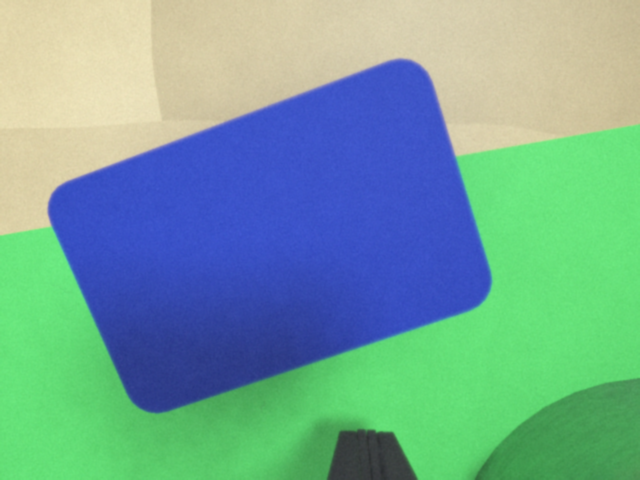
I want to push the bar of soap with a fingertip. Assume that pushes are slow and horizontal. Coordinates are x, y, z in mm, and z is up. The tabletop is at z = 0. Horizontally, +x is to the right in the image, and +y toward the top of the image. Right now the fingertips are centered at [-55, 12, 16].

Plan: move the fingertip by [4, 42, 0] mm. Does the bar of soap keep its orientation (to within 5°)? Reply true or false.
false

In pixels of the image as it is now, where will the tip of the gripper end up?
[384, 279]

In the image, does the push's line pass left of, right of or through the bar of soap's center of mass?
Right of it
